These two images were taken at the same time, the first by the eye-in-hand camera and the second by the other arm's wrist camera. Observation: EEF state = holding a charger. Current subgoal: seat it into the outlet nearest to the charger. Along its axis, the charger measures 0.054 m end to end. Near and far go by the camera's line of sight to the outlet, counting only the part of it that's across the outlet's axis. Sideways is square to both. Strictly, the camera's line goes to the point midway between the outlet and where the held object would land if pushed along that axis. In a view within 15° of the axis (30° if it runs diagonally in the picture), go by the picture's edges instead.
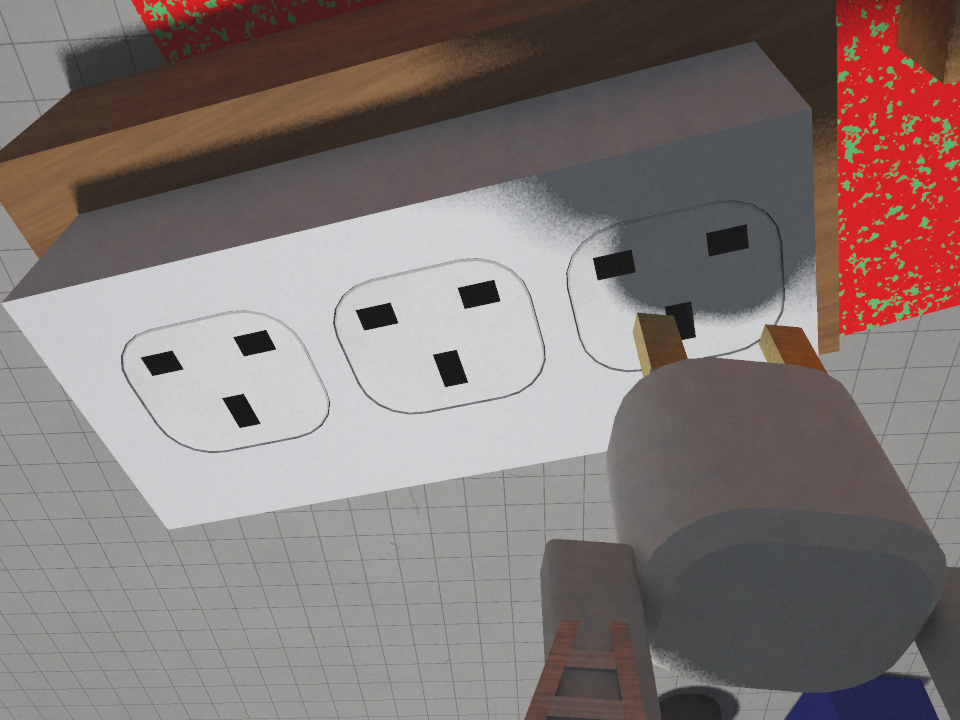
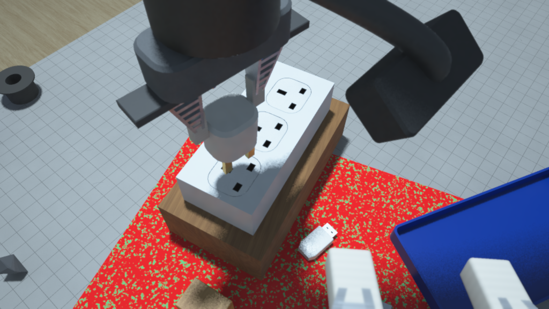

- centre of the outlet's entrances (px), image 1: (676, 292)
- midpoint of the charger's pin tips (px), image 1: (702, 373)
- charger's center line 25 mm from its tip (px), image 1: (735, 466)
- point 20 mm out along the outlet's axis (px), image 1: (695, 352)
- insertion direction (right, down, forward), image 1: [0.02, -0.60, 0.80]
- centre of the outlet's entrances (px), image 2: (234, 172)
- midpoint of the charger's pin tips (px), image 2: (231, 155)
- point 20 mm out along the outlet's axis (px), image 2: (232, 159)
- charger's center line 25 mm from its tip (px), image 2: (230, 136)
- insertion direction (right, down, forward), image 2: [-0.01, 0.56, 0.83]
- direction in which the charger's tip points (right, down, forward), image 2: [-0.07, 0.54, 0.84]
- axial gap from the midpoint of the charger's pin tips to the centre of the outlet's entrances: 25.0 mm
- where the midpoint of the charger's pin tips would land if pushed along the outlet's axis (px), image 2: (233, 172)
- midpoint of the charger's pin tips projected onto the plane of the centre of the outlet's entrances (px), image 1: (677, 296)

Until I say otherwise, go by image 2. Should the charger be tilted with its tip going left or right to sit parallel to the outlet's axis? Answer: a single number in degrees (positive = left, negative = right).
-2.7

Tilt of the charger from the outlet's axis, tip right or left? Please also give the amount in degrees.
2.7° left

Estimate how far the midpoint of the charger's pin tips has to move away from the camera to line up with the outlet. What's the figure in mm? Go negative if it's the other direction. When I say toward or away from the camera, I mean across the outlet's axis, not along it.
-0.5

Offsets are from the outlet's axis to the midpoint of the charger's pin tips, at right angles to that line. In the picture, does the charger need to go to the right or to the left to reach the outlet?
It needs to go to the right.

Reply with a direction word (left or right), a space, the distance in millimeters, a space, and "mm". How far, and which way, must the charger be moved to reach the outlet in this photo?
right 0.9 mm

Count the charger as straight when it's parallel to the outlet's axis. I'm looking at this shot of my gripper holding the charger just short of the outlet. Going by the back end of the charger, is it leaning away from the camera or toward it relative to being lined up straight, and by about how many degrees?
Toward the camera, 2.4°

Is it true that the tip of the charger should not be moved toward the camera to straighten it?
No

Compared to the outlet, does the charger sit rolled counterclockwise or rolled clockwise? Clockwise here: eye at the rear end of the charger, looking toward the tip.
clockwise
